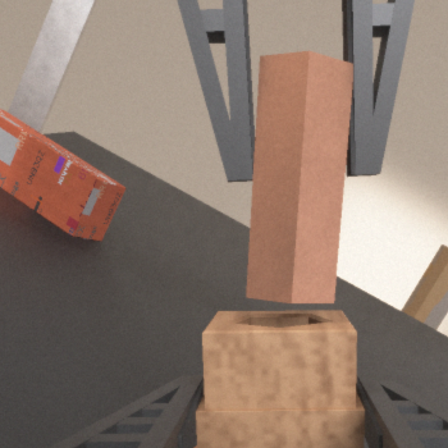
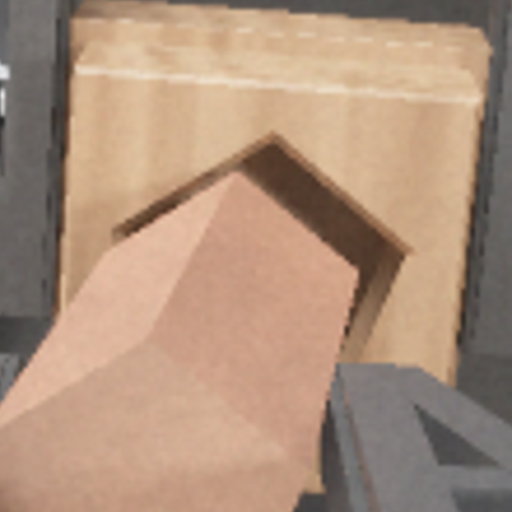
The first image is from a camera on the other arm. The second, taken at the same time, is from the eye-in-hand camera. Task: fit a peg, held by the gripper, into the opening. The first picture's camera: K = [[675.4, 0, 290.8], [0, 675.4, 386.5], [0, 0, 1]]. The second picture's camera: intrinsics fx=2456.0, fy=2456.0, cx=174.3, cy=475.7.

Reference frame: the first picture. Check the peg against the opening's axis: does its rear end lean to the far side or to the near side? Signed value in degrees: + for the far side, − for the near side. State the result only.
+1
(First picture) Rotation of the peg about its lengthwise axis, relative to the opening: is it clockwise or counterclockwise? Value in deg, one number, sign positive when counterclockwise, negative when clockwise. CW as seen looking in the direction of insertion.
+1
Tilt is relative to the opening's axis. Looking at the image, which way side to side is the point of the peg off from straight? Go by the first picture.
Left
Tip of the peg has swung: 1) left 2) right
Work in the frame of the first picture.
1
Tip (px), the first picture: (289, 299)
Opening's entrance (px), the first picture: (279, 319)
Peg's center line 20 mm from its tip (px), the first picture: (297, 194)
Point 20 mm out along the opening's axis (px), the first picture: (278, 215)
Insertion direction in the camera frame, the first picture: [0.01, 0.97, 0.23]
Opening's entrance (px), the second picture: (260, 290)
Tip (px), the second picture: (229, 302)
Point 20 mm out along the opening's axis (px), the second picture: (255, 364)
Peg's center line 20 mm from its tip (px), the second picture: (193, 383)
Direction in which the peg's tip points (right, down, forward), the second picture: [0.13, -0.31, 0.94]
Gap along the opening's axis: 4.0 mm
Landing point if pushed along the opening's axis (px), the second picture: (230, 288)
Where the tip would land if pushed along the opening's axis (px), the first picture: (289, 319)
